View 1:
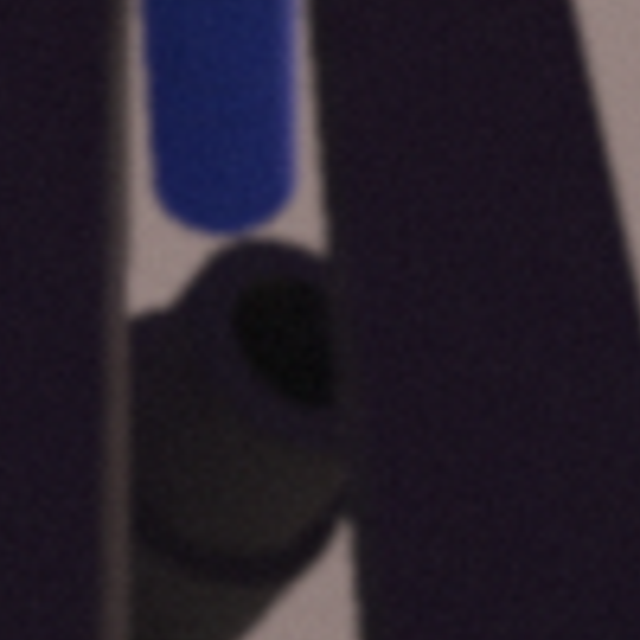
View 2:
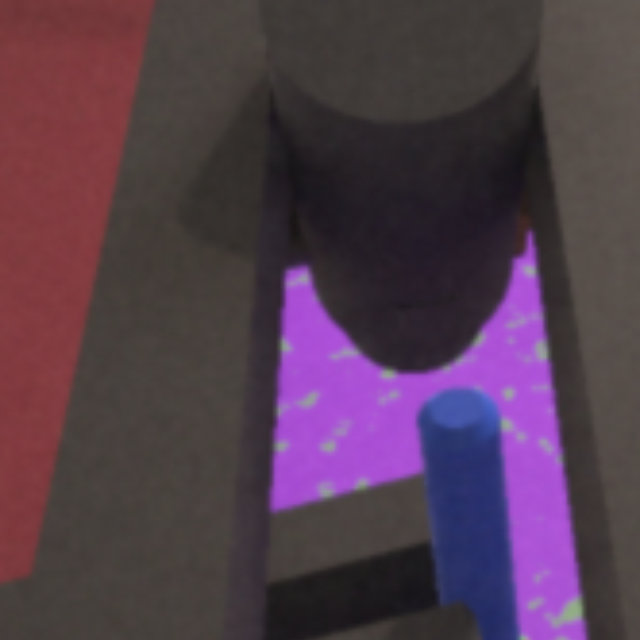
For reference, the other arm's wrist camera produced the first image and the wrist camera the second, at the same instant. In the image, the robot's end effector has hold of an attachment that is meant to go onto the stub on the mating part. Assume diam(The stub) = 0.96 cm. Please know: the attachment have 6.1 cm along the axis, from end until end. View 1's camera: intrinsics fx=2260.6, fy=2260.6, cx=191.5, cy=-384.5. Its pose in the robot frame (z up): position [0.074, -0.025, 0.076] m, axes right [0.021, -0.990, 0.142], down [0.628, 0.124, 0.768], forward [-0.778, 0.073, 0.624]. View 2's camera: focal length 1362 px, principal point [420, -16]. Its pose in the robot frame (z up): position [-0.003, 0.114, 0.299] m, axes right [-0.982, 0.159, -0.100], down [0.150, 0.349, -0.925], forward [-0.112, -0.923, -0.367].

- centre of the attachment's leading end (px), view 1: [300, 340]
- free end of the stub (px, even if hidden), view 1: [224, 191]
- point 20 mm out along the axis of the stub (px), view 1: [231, 369]
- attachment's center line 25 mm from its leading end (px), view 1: [142, 524]
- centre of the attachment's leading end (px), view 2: [413, 301]
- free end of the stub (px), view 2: [457, 407]
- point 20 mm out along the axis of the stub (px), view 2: [441, 269]
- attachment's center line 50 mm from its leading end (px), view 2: [404, 74]
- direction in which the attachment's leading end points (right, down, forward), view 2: [0.01, 0.56, 0.83]
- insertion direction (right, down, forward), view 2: [0.09, 0.88, 0.47]
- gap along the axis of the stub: 12.3 mm
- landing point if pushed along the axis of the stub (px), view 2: [423, 382]
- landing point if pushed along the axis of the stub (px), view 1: [299, 228]
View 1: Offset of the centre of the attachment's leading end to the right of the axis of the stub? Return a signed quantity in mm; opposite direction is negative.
4.8
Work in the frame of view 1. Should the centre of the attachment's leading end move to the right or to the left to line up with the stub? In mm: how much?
left, 4.8 mm
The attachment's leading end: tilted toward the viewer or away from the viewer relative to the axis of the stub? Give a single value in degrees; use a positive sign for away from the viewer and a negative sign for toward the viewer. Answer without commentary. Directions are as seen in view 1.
1
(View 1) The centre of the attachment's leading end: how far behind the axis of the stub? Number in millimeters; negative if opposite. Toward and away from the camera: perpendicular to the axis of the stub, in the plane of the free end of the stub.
-3.0
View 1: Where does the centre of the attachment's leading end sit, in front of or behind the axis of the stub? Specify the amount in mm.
in front, 3.0 mm
